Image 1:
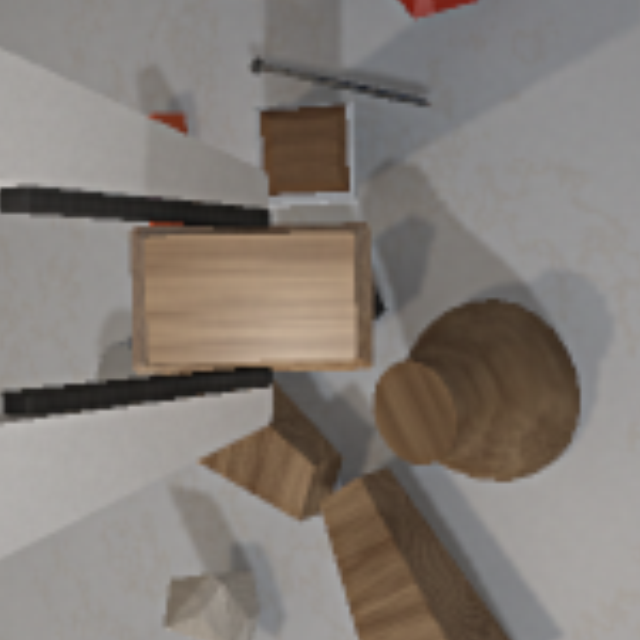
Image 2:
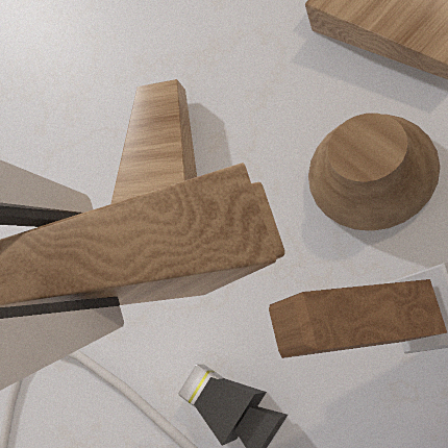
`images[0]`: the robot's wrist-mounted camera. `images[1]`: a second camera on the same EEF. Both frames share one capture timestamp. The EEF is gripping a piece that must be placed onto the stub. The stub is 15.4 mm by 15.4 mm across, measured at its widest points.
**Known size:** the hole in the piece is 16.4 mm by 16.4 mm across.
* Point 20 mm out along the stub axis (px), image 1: (304, 148)
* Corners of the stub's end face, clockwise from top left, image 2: (268, 310), (293, 301), (304, 344), (278, 351)
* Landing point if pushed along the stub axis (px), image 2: (286, 227)
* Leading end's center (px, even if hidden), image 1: (251, 297)
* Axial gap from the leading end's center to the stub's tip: 10 mm

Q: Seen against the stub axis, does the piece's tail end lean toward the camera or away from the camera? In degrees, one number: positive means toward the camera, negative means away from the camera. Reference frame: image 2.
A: -1.8

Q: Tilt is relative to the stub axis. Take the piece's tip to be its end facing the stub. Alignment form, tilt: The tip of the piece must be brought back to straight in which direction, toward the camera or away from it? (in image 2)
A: The tip must be brought back 1.8° away from the camera.

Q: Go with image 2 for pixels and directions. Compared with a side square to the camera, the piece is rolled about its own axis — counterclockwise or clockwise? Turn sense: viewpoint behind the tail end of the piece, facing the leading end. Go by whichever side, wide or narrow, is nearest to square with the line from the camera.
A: Counterclockwise
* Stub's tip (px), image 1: (304, 150)

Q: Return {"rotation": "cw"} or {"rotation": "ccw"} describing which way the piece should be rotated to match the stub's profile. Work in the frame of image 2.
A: {"rotation": "ccw"}

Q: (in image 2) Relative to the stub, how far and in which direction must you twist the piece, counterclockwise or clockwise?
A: Twist it 2.1° counterclockwise.
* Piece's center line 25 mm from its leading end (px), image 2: (166, 247)
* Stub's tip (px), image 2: (285, 326)
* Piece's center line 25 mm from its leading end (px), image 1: (251, 297)

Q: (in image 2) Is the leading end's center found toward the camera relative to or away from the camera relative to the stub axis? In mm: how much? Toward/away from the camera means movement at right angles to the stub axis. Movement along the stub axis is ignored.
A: Toward, 5 mm
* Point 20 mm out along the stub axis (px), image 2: (219, 334)
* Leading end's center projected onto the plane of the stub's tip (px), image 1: (254, 291)
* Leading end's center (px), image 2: (254, 229)

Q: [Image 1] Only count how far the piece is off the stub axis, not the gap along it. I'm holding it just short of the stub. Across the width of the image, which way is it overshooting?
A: To the left.

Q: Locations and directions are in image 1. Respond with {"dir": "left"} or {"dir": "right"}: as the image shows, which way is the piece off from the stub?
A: {"dir": "left"}
